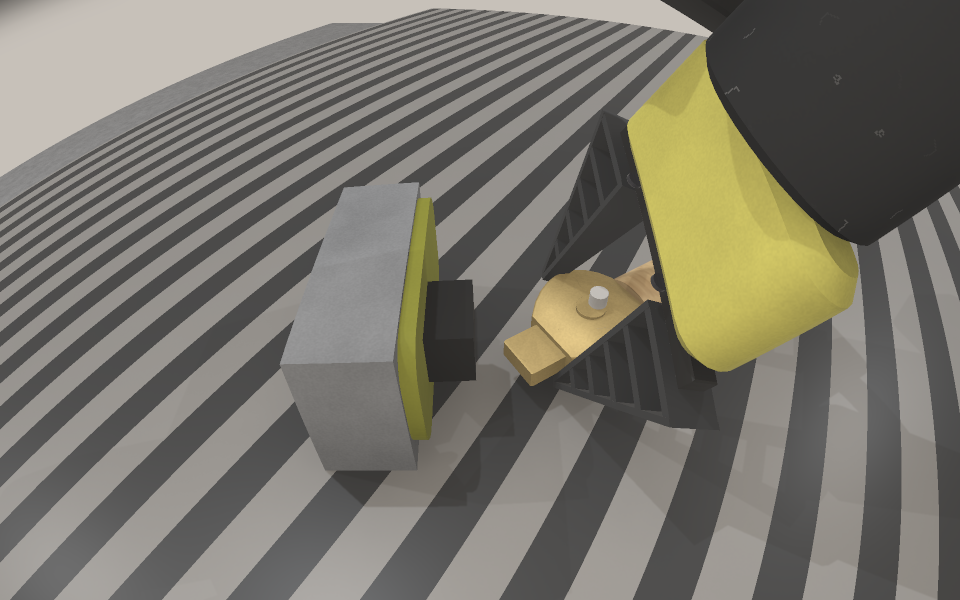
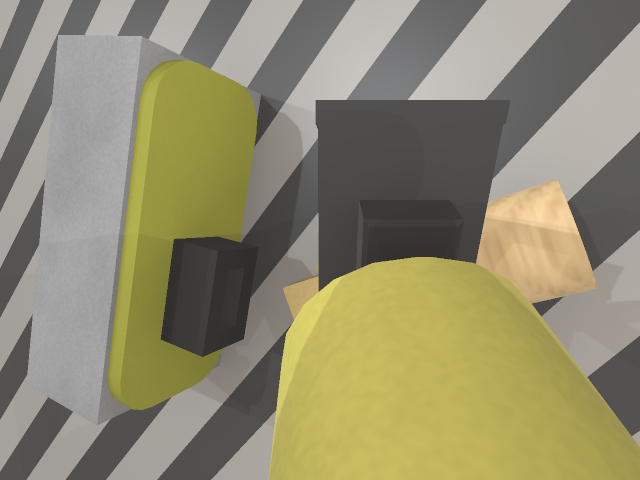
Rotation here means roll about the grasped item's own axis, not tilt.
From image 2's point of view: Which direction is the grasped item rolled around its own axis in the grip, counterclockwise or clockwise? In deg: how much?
Clockwise, 19°

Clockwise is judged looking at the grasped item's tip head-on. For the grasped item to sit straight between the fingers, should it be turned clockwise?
Yes

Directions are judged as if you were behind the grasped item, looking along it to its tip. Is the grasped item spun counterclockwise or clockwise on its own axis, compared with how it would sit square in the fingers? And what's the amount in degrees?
Clockwise, 19°

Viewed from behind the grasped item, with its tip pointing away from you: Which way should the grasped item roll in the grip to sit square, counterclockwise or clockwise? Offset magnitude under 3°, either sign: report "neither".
Counterclockwise

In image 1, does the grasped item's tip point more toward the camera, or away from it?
Toward
